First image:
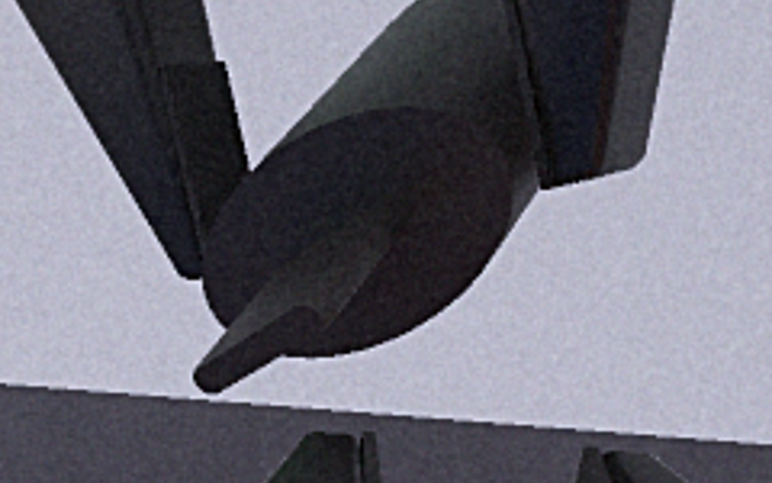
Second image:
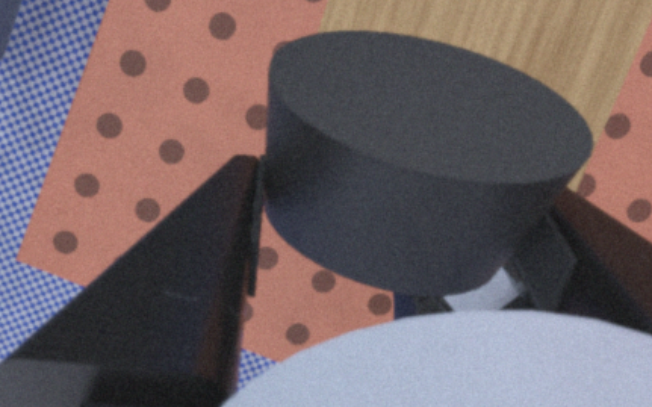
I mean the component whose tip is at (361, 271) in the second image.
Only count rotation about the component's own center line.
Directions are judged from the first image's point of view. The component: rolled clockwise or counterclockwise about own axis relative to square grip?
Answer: counterclockwise
